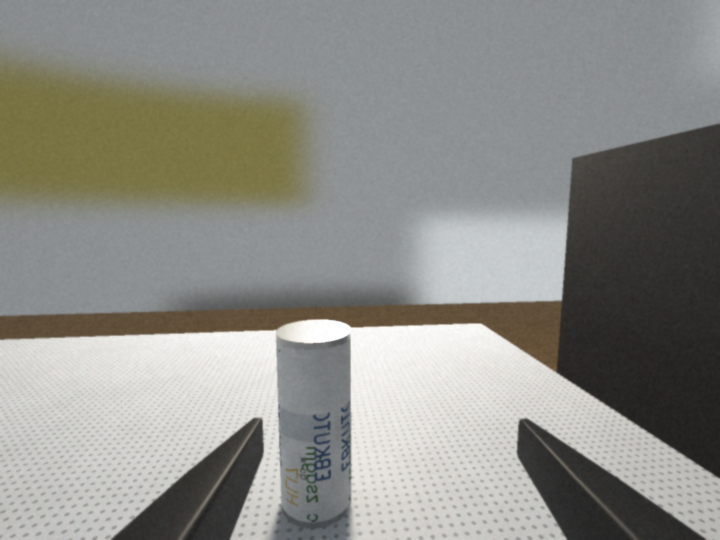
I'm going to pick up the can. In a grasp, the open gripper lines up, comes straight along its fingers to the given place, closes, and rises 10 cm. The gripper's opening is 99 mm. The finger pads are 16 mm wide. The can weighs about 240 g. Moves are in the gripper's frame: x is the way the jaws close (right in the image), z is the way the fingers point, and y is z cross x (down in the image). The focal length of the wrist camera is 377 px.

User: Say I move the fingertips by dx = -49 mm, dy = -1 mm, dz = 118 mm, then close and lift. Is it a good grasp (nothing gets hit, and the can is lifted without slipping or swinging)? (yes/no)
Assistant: yes

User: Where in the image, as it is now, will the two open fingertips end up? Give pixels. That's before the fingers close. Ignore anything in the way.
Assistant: (238, 338) and (379, 338)

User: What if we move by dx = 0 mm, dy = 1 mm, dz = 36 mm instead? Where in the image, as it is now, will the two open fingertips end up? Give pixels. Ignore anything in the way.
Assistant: (283, 395) and (488, 395)

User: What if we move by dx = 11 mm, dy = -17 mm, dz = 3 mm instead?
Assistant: (291, 391) and (544, 392)
